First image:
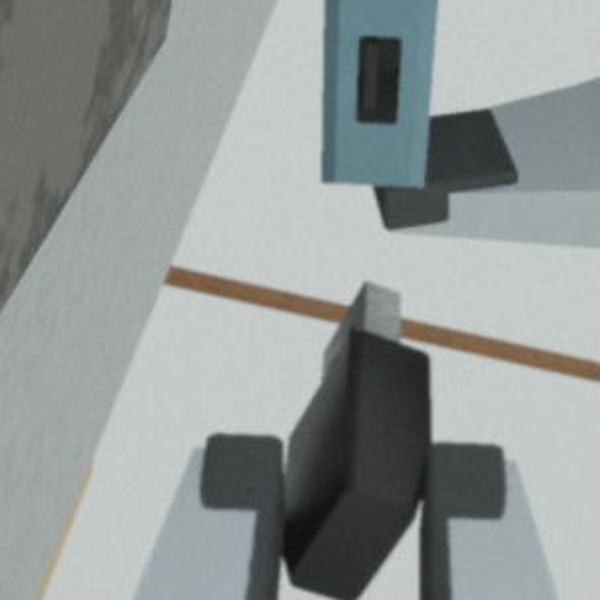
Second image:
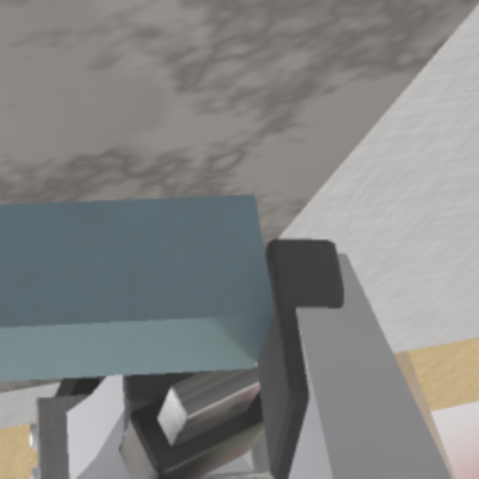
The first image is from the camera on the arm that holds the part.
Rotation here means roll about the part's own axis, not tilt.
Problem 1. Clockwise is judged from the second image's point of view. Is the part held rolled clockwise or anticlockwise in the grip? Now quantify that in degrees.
22 degrees anticlockwise
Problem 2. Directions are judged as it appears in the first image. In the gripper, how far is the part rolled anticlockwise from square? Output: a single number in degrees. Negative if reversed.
-22
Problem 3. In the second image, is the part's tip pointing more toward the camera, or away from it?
toward
